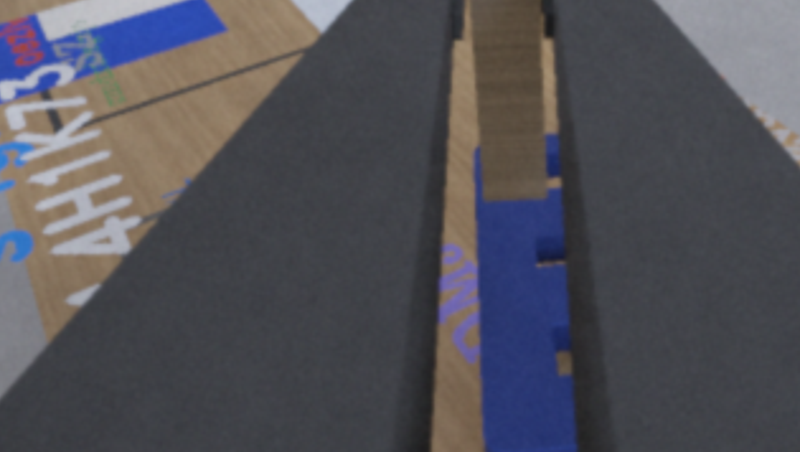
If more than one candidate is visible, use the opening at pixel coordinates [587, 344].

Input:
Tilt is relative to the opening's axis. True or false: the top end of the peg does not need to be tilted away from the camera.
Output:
False
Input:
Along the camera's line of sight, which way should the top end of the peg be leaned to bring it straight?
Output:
Away from the camera
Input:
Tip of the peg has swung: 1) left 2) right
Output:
1
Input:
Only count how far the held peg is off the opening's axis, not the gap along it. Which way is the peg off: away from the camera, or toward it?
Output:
toward
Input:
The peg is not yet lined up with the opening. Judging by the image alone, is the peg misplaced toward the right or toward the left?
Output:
Toward the left
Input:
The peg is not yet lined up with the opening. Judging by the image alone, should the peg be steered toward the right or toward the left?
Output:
Toward the right
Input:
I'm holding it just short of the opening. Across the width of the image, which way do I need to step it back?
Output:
To the right.
